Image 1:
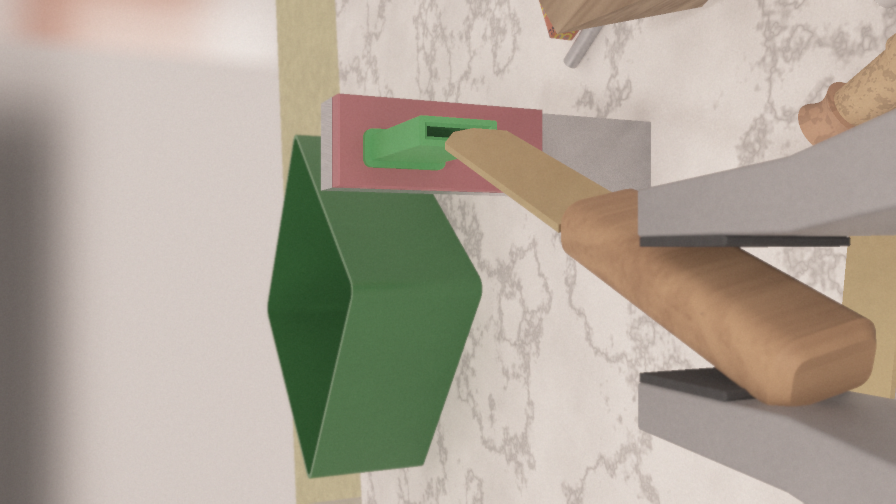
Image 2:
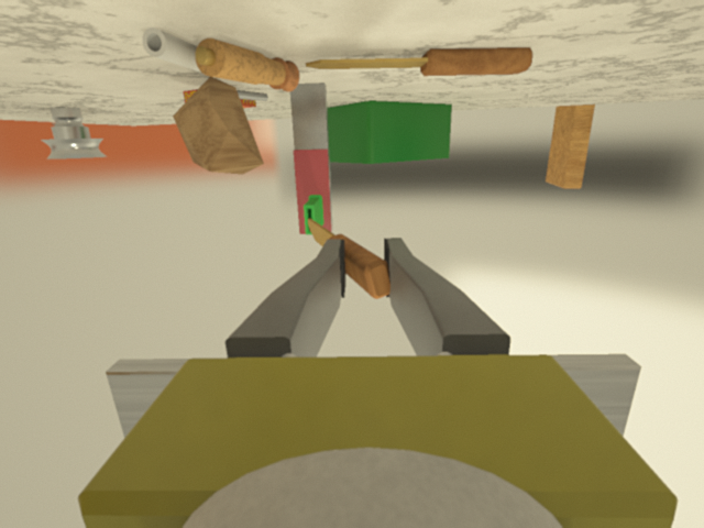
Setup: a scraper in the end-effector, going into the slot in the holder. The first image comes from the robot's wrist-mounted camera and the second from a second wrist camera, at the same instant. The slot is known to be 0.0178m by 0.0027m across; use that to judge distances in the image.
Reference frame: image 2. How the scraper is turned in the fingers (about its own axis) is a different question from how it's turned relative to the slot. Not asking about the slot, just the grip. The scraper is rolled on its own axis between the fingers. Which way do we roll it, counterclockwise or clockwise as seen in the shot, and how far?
Clockwise, 14°

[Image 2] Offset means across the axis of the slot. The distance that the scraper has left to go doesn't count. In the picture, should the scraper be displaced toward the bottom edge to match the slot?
No

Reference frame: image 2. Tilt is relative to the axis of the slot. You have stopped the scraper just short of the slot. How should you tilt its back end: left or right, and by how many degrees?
Left, 22°

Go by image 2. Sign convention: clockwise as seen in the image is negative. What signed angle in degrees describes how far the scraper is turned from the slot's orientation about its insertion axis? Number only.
14

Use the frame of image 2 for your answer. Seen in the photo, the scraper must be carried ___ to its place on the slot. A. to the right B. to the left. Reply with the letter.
B

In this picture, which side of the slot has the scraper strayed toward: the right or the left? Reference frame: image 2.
It has strayed toward the right.
